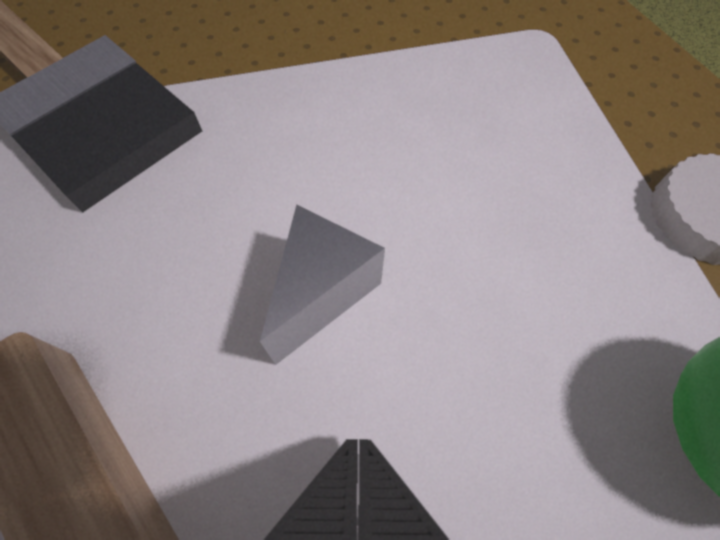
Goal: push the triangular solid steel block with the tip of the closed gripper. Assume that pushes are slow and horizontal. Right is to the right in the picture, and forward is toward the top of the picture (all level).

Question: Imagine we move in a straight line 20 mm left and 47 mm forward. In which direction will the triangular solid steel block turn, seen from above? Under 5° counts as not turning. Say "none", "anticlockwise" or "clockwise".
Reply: clockwise
